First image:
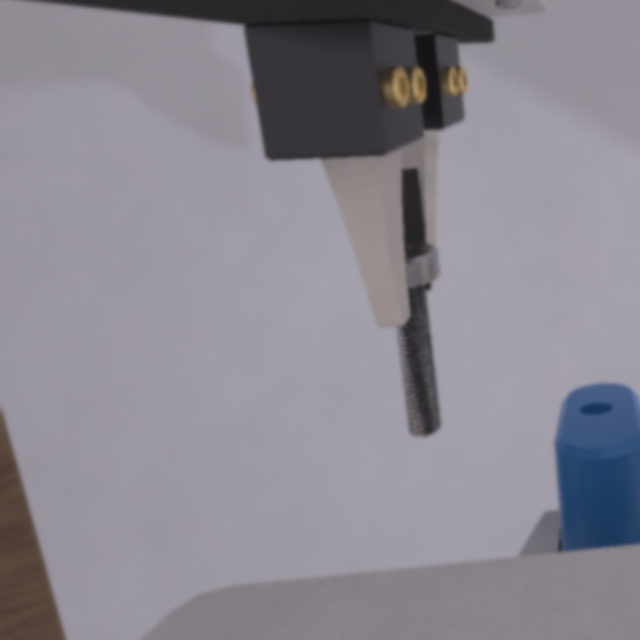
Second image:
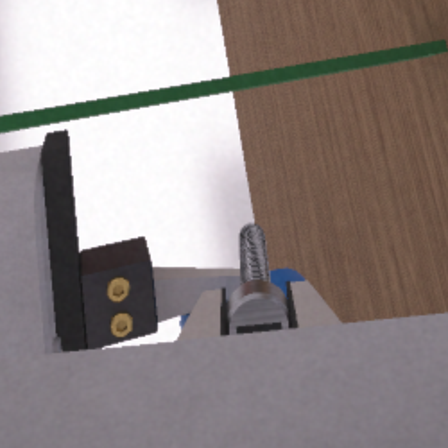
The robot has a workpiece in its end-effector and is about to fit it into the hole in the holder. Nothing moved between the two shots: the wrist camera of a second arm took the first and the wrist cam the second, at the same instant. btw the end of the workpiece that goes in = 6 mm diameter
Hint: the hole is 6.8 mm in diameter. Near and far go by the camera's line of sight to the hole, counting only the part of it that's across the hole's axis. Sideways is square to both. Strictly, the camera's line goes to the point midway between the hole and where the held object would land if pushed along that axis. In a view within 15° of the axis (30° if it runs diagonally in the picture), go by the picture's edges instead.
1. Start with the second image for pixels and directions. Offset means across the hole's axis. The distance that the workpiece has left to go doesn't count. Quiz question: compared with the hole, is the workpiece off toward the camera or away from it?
Toward it
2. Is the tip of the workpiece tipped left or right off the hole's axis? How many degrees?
14 degrees right
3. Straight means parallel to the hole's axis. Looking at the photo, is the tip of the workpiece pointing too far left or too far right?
It's pointing too far right.
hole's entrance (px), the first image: (596, 408)
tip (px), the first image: (425, 428)
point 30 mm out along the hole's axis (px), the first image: (583, 257)
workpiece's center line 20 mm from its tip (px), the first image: (413, 329)
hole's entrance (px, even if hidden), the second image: (289, 372)
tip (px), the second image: (251, 235)
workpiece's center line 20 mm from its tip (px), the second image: (255, 282)
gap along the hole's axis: 1.3 mm
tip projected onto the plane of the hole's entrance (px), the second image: (250, 233)
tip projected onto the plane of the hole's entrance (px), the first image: (425, 435)
